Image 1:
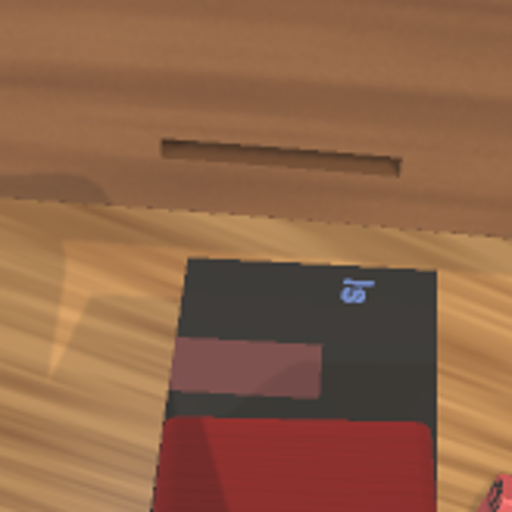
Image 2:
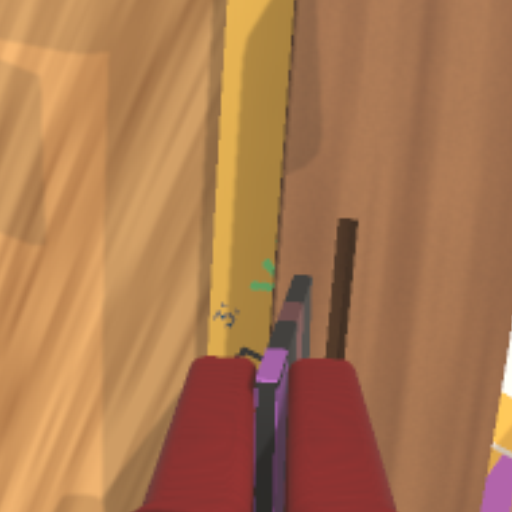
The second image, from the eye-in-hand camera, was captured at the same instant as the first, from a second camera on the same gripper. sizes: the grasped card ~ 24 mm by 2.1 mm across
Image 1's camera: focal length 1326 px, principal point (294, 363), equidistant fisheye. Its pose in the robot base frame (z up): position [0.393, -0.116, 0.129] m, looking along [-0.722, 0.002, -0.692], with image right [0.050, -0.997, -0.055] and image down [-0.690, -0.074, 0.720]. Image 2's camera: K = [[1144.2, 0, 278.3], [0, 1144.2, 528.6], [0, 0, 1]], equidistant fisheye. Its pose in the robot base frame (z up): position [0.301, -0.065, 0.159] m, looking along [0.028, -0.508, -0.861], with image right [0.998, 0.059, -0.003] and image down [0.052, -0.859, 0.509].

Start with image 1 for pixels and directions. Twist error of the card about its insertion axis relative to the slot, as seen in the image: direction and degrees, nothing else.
counterclockwise 3°
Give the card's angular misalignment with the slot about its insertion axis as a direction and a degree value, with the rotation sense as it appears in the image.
anticlockwise 3 deg
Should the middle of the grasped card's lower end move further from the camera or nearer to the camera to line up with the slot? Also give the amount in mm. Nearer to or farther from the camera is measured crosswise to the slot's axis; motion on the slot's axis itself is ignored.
nearer, 4.8 mm
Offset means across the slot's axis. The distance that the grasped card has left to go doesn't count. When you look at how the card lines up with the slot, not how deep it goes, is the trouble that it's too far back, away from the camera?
Yes
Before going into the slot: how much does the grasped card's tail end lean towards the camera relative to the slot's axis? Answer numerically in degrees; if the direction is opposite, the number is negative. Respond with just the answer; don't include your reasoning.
-7
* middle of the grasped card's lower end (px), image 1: (311, 269)
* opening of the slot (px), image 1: (280, 157)
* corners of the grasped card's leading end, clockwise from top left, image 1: (187, 255), (436, 269), (434, 283), (189, 270)
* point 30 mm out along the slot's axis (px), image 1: (258, 374)
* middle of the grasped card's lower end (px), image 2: (300, 370)
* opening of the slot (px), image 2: (339, 311)
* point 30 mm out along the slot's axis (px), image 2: (352, 409)
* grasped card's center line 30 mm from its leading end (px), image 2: (266, 488)
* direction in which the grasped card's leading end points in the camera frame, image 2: [0.12, -0.50, 0.86]
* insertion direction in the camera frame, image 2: [0.00, -0.51, 0.86]
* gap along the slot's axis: 11.0 mm
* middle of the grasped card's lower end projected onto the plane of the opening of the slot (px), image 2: (298, 337)
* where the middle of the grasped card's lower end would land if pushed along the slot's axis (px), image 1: (316, 197)
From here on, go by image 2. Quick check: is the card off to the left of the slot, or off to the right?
It's off to the left.
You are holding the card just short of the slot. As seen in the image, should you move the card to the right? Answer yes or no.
Yes
